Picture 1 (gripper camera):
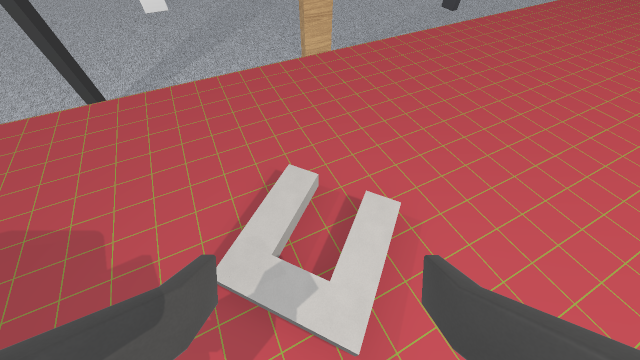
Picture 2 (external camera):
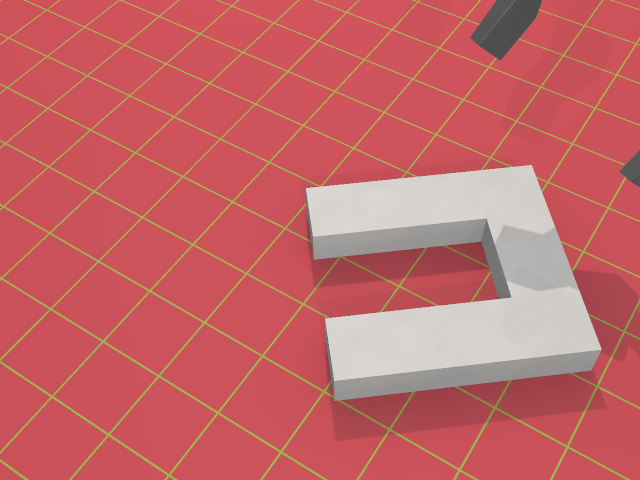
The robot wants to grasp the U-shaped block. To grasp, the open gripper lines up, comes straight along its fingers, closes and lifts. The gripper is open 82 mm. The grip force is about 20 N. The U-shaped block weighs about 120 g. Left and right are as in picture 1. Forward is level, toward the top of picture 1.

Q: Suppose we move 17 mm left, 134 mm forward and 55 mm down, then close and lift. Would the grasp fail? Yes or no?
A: Yes

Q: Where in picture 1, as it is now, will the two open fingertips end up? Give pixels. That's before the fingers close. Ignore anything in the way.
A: (256, 145) and (345, 146)

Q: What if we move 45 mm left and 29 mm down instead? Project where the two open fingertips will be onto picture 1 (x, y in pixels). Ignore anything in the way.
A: (143, 297) and (310, 297)

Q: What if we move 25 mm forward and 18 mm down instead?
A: (241, 240) and (398, 241)

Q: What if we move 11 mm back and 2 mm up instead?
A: (207, 309) and (432, 309)

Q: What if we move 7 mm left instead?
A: (197, 281) and (404, 281)
